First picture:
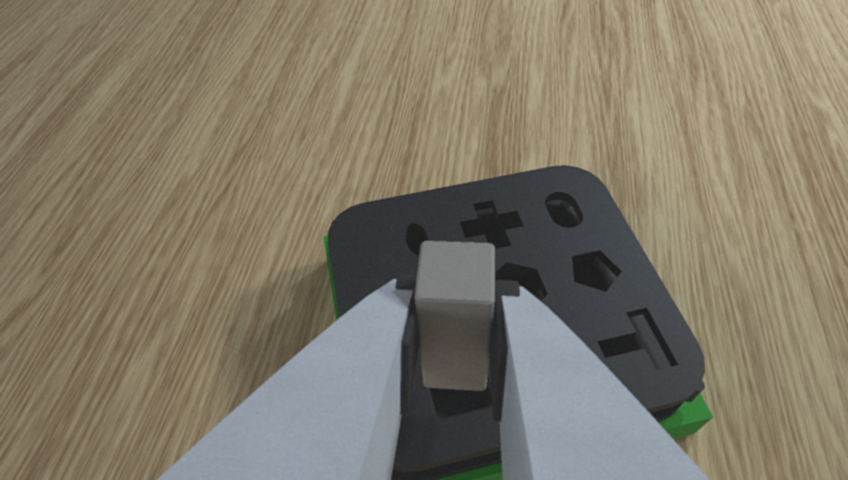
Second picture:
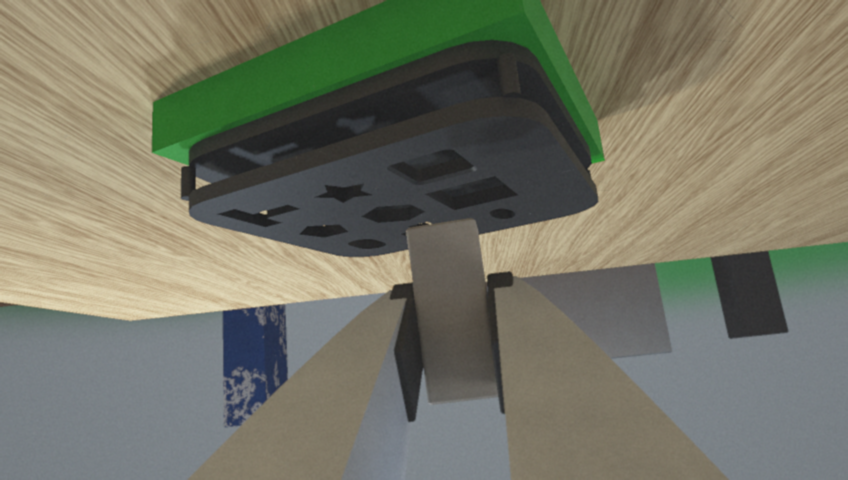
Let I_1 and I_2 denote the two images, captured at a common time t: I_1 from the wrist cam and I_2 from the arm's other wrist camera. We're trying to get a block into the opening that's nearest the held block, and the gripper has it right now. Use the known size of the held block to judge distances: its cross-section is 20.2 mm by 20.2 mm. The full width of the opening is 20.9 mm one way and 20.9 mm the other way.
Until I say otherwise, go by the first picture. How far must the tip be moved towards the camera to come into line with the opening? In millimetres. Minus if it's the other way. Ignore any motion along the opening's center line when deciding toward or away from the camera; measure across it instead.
-0.7
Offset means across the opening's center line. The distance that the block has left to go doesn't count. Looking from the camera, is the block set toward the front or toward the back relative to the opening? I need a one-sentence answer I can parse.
It is set toward the front.
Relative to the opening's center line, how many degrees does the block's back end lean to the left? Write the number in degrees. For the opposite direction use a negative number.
1
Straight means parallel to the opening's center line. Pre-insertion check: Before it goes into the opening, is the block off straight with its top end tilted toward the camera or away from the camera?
Its top end is tilted 4° away from the camera.
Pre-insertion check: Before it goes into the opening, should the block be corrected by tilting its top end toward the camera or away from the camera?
Its top end should be tilted 4° toward the camera.
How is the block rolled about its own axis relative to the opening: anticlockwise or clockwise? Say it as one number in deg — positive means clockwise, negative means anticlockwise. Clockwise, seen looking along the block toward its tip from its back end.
18
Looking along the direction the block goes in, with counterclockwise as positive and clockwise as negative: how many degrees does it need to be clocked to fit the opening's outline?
18°
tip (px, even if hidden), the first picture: (455,361)
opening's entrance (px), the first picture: (458,383)
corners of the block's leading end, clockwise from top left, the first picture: (429,335), (484,338), (484,389), (425,386)
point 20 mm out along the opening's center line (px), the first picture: (459,359)
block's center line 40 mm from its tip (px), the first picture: (455,291)
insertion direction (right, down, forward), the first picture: [0.03, 0.60, 0.80]
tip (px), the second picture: (443,228)
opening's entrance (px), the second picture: (433,168)
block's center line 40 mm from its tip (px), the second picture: (461,362)
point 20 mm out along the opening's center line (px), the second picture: (439,230)
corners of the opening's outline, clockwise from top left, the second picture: (387,167), (449,149), (476,169), (418,185)
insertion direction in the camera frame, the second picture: [-0.10, -0.97, 0.24]
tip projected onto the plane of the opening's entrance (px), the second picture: (436,167)
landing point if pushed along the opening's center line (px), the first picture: (454,385)
